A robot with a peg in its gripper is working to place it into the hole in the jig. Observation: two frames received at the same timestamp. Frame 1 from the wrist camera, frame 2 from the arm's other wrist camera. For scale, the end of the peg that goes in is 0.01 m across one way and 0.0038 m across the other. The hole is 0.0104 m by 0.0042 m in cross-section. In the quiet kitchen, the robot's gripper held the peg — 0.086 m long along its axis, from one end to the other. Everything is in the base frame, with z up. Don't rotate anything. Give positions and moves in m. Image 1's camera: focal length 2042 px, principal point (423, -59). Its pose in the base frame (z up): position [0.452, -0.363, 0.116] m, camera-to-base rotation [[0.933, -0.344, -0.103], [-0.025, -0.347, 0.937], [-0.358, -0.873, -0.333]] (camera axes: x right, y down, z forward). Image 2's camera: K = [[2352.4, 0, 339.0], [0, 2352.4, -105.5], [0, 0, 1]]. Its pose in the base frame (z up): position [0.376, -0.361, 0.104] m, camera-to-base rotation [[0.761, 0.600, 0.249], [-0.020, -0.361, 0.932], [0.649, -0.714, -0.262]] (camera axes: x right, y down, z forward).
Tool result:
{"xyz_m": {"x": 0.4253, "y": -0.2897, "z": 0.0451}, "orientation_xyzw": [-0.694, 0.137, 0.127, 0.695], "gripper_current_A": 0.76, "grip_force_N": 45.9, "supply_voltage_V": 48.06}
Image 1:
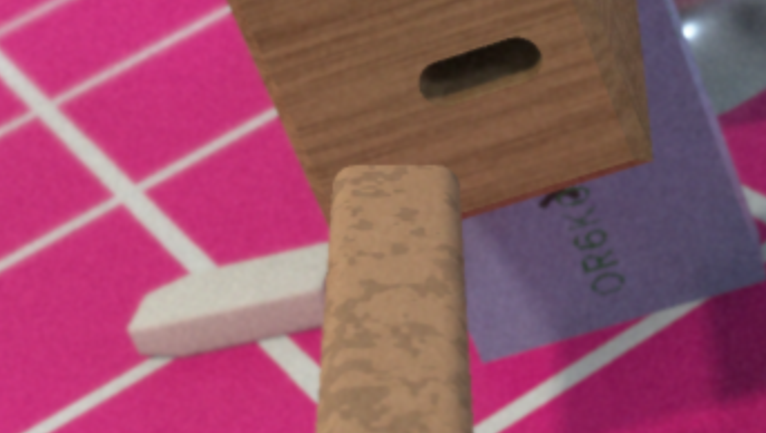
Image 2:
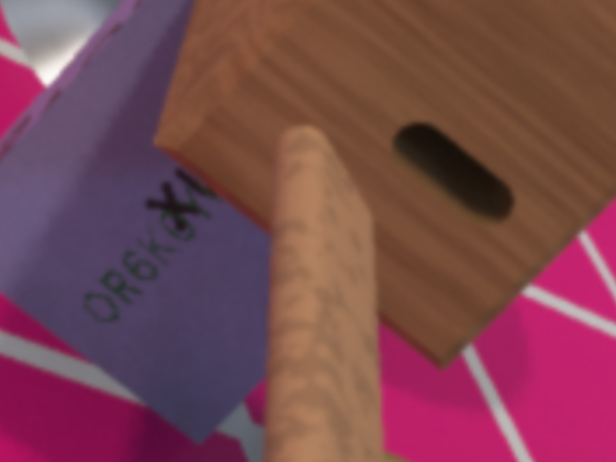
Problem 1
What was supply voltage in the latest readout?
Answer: 48.06 V
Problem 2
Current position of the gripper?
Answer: {"x": 0.4253, "y": -0.2897, "z": 0.0451}
